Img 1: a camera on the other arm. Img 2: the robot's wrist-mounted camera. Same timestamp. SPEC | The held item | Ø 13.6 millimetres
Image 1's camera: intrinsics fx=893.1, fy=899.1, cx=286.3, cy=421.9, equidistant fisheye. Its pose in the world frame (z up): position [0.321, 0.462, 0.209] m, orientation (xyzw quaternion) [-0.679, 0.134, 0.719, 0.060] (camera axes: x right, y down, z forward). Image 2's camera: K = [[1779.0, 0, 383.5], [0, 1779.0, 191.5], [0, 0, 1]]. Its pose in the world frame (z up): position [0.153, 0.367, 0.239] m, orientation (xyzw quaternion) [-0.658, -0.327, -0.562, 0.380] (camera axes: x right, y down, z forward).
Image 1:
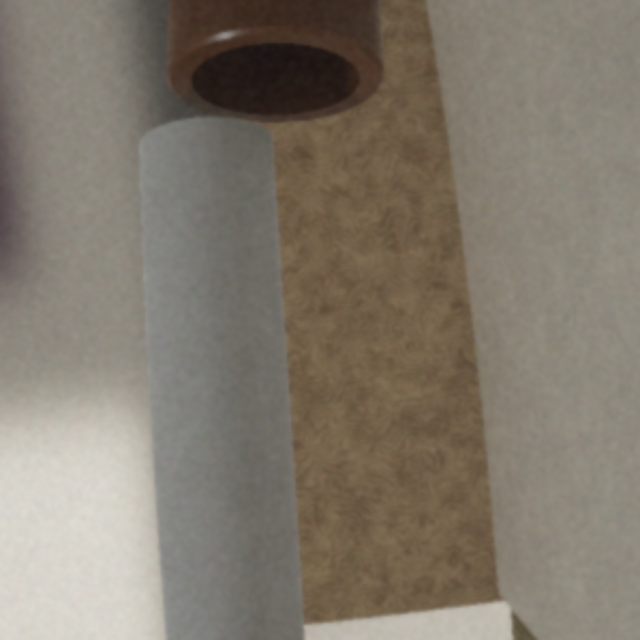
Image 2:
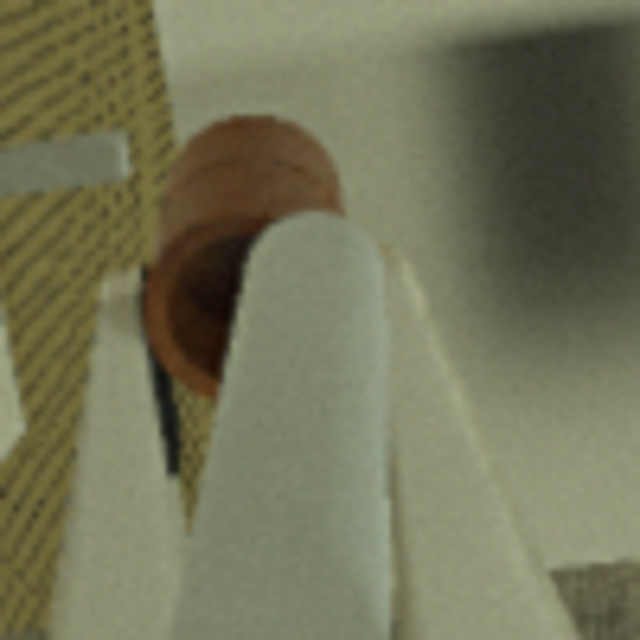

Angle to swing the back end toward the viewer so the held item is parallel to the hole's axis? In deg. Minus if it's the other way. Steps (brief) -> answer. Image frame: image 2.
If it were straight, the held item would be seen about 20° from end-on
It's seen about 19° from end-on
Its back end leans 20 - 19 = 1° toward the viewer, so its tip points away from the viewer
=> -1

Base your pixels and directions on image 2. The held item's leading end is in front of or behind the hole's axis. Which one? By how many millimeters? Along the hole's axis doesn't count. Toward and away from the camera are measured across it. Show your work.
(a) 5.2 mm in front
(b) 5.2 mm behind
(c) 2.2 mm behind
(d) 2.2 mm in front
Image 2: tip at (315, 278), hole at (248, 311)
Image 1: tip at (206, 142), hole at (275, 82)
Let g be the gap along the axis, d the offset away from image 2's camera, and s the offset to the right in image 2
s ≈ 6.7 mm
In image 2 it looks -3.5 mm out along the axis: 0.36 g + 0.93 d - 0.05 s = -3.5
In image 1 it looks 6.0 mm out along the axis: 0.9 g - 0.43 d - 0.05 s = 6.0
Solving: g = 4.6 mm, d = -5.2 mm
=> a

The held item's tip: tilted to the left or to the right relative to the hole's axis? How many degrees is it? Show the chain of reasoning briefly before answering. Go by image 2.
Tip at (315, 278)
50 mm back along its center line: (293, 509)
If it were straight, that would be at (330, 520)
The difference has a component of 36.5 px to the left
At about 14.05 px/mm, that's 36.5 / 14.05 = 2.6 mm
Its back end leans asin(2.6 / 50) = 3° that way, so its tip points to the right
=> Right, 3 degrees

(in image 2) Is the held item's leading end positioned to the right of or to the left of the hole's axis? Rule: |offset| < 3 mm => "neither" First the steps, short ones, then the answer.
Tip at (315, 278), hole at (248, 311)
Gap along the axis ≈ 4.5 mm
Pushed straight in, it lands at (314, 262)
Its miss has a component of 66.1 px to the right
Scale that way ≈ 9.93 px/mm
Offset = 66.1 / 9.93 = 6.7 mm
=> Right
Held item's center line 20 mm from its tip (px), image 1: (215, 335)
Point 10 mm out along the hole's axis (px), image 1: (276, 176)
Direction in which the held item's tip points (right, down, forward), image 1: [-0.06, -1.00, 0.05]
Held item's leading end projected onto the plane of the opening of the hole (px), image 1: (206, 102)

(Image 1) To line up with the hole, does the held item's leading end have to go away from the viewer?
No

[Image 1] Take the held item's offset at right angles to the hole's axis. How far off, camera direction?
4.7 mm too far from the camera.

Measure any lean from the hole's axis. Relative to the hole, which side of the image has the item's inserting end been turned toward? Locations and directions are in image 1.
Left

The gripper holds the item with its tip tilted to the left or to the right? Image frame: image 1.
The tip is tilted to the left.
